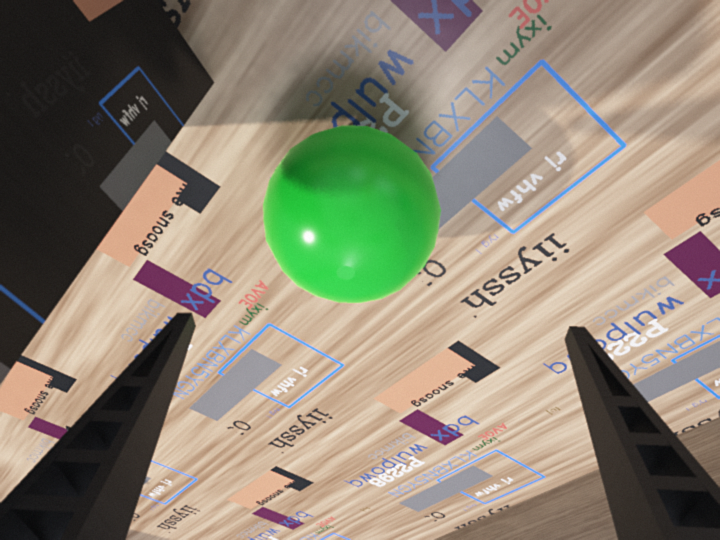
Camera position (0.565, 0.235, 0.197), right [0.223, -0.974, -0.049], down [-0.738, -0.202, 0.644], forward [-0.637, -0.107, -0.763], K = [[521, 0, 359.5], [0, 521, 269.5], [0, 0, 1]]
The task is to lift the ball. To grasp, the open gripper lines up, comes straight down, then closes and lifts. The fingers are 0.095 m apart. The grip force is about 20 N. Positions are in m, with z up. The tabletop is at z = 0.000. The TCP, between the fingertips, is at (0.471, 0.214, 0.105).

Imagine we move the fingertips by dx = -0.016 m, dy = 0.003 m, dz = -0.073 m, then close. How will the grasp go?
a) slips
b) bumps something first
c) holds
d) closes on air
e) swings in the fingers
c

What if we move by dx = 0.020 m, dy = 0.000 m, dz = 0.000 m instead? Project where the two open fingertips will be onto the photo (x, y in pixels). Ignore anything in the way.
(195, 264) and (608, 277)

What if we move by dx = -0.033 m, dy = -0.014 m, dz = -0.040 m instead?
(262, 309) and (529, 318)

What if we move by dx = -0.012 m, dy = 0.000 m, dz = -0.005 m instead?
(198, 334) and (541, 346)

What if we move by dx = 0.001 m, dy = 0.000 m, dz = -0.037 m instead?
(228, 231) and (538, 240)

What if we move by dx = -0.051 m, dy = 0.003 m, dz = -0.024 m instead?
(201, 366) and (470, 376)

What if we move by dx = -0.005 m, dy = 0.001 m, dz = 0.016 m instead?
(168, 381) and (570, 397)
